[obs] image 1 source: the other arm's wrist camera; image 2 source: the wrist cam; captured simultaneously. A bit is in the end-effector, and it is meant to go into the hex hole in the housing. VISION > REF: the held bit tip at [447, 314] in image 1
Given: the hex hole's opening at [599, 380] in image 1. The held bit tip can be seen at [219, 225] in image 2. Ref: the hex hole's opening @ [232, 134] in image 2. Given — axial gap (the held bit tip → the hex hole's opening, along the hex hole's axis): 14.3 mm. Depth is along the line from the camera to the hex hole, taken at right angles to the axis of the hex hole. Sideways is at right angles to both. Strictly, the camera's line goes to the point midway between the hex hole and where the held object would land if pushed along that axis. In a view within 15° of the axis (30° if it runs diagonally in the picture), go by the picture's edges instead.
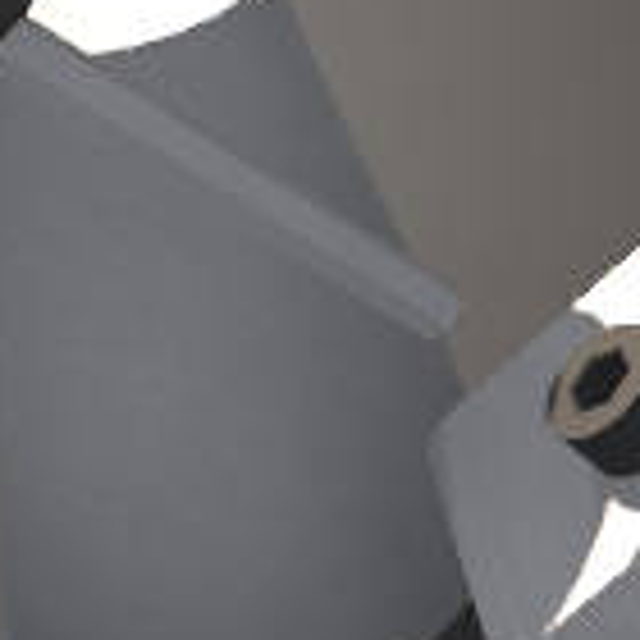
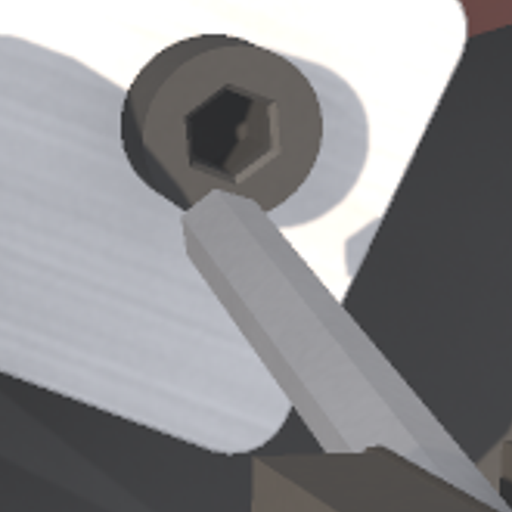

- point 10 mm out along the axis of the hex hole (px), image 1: [528, 319]
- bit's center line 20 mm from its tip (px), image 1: [268, 205]
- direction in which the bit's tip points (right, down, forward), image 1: [0.65, 0.42, 0.63]
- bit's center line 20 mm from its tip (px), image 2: [297, 328]
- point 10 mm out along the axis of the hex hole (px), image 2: [272, 156]
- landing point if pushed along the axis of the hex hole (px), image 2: [166, 189]
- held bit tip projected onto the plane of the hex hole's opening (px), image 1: [549, 400]

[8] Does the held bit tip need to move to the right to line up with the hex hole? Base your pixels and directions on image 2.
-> yes

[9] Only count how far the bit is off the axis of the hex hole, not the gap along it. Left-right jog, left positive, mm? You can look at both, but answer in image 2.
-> -4.5 mm

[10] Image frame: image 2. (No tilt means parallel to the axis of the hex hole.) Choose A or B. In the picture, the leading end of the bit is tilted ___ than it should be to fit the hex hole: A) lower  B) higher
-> B

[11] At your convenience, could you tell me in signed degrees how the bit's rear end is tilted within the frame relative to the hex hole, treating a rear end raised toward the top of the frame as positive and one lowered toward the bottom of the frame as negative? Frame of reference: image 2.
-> -7°

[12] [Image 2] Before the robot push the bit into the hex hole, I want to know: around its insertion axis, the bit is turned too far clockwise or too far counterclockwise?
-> Too far counterclockwise

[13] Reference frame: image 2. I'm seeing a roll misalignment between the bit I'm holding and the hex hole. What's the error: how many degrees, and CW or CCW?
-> 4° CCW

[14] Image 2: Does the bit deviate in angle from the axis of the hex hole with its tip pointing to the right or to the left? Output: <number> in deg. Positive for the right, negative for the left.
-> 1

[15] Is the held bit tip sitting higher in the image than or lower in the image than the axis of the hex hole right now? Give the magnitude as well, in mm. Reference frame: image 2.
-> 4.1 mm lower

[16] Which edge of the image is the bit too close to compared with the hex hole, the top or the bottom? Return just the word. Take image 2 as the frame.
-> bottom

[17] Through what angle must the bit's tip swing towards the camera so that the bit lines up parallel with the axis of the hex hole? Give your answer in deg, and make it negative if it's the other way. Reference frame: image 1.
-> -1
